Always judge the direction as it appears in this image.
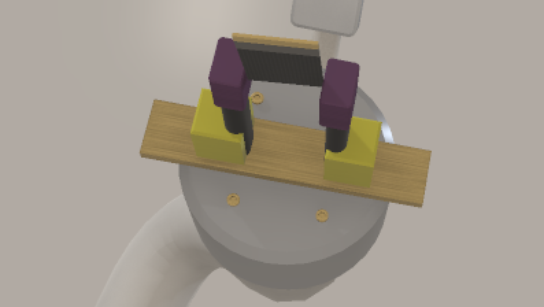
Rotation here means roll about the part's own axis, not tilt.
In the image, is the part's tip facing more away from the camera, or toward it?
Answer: toward

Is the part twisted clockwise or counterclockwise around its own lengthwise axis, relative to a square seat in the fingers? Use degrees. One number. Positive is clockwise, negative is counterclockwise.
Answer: -5
